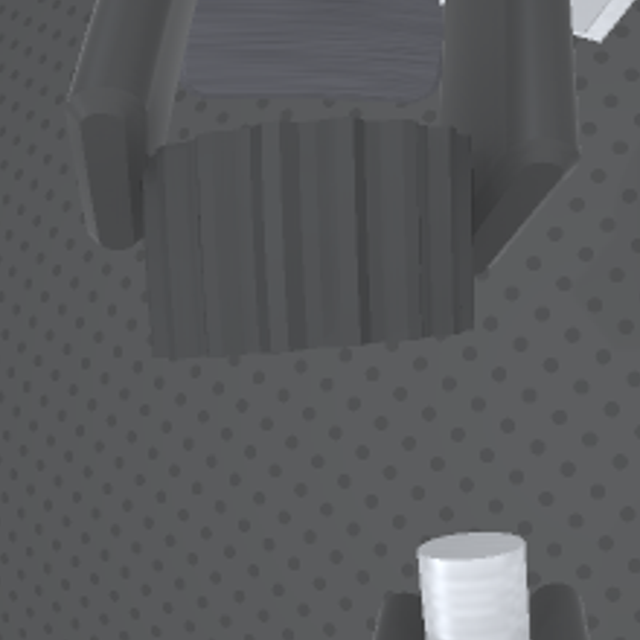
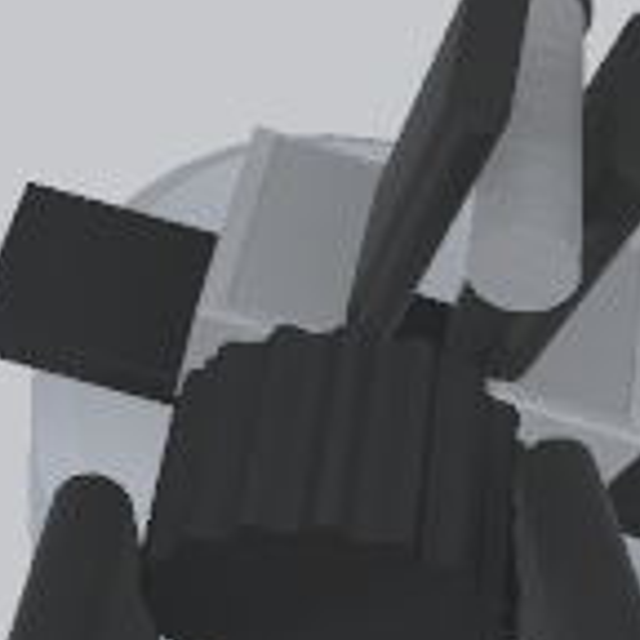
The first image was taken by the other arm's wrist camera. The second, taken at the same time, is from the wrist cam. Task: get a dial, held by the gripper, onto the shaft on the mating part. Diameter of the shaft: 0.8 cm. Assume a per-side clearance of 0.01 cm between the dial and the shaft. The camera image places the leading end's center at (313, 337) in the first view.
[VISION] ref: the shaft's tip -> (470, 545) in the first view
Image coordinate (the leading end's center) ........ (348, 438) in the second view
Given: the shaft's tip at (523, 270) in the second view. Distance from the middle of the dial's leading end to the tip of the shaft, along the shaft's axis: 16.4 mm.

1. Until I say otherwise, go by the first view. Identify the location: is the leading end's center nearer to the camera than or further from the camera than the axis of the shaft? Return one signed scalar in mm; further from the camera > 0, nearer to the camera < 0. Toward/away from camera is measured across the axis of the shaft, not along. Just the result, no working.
-2.0
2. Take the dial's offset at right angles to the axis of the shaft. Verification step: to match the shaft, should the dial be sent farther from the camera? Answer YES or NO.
YES
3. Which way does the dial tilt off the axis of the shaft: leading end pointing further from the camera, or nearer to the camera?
Further
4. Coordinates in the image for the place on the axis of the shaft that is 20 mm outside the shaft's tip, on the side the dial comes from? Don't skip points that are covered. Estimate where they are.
(451, 274)
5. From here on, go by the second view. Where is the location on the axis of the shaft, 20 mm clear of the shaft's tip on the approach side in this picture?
(507, 494)
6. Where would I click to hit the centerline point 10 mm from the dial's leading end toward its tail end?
(329, 578)
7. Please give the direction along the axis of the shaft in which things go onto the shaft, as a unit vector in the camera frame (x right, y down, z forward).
[0.09, -0.80, 0.60]
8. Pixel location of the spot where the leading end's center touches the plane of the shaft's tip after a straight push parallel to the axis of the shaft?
(380, 263)
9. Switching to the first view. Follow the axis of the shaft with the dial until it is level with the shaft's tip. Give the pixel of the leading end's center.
(337, 566)
